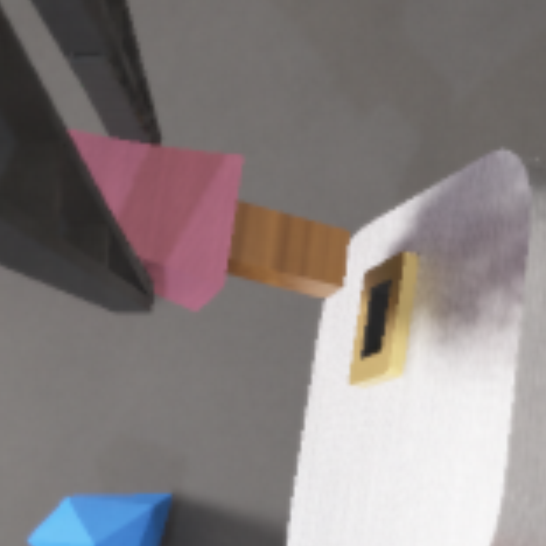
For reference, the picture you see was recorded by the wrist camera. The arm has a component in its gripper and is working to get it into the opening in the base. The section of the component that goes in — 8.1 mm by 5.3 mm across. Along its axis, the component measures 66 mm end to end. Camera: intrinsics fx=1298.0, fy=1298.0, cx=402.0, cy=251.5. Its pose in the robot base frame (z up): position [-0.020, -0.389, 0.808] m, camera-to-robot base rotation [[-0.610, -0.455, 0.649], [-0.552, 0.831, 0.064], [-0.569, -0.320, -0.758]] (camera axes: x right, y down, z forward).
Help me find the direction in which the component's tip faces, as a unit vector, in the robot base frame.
[-0.41, -0.27, -0.87]
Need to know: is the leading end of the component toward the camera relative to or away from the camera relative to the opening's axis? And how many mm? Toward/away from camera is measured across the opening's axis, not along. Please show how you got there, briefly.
Tip at (339, 265), opening at (375, 319)
Gap along the axis ≈ 3.8 mm
Pushed straight in, it lands at (366, 272)
Its miss has a component of 21.1 px away from the camera
Scale that way ≈ 2.72 px/mm
Offset = 21.1 / 2.72 = 7.8 mm
=> away, 7.8 mm
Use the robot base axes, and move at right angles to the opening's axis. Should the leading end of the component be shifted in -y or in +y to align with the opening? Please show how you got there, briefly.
Move down in the image ≈ 5.7 mm, along [-0.32, 0.94, -0.14]
Move away from the camera ≈ -7.8 mm, along [0.85, 0.22, -0.47]
y: 5.7 × 0.94 + -7.8 × 0.22 = 3.6 mm
=> +y
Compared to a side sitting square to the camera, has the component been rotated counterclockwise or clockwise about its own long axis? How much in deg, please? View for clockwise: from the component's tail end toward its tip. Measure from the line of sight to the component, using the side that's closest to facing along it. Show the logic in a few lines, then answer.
Across its tip, its midline runs from (336, 292) to (342, 239)
Square to the camera, that would run from (332, 293) to (347, 237)
So it's rolled about 23° counterclockwise
=> counterclockwise, 23 deg
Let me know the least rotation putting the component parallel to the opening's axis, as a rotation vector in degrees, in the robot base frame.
[0, 0, 0]
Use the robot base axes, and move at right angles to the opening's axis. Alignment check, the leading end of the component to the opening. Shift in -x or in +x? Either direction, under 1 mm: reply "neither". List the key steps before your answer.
Move down in the image ≈ 5.7 mm, along [-0.32, 0.94, -0.14]
Move away from the camera ≈ -7.8 mm, along [0.85, 0.22, -0.47]
x: 5.7 × -0.32 + -7.8 × 0.85 = -8.5 mm
=> -x
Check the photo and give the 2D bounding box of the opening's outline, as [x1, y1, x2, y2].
[360, 280, 391, 357]
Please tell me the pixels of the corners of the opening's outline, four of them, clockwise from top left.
(370, 289), (391, 280), (381, 350), (360, 357)
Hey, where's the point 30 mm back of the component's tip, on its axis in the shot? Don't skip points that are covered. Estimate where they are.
(120, 208)
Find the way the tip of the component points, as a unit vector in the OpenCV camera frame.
[0.90, 0.24, 0.37]
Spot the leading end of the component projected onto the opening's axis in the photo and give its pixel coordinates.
(348, 312)
